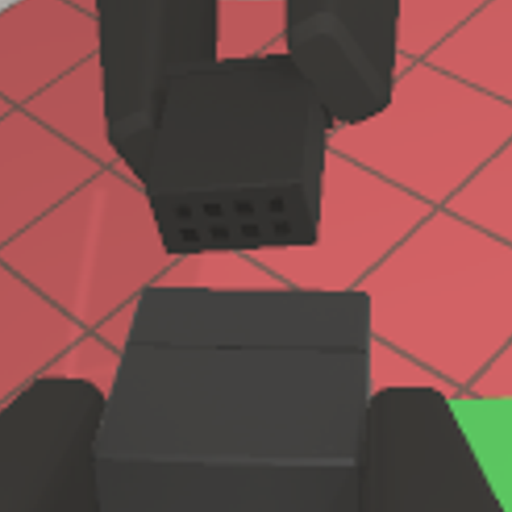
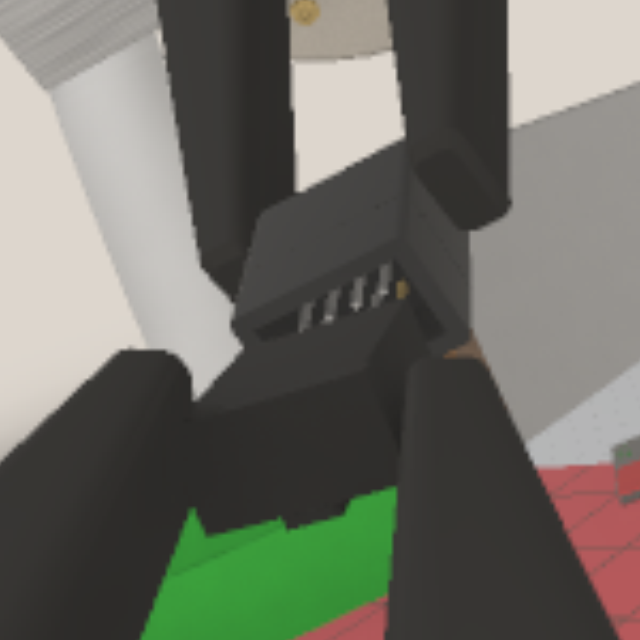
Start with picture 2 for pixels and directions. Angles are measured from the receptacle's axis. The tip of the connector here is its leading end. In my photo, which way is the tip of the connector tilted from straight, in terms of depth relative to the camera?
Away from the camera
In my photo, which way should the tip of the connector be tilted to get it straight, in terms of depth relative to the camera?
Toward the camera
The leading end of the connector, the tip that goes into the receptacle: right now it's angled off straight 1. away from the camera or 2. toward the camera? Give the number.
1
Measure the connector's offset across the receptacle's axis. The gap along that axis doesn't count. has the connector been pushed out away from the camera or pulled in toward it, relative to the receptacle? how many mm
pulled in toward the camera, 6 mm
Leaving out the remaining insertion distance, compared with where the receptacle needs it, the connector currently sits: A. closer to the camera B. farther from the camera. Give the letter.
A
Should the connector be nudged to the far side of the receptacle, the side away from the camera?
Yes
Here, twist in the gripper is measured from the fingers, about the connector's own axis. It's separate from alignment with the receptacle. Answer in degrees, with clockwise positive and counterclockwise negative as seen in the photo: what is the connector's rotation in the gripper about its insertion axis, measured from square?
-21°
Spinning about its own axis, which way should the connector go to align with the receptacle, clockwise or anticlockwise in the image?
It should go anticlockwise.
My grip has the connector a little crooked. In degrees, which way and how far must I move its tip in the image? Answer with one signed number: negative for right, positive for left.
10°
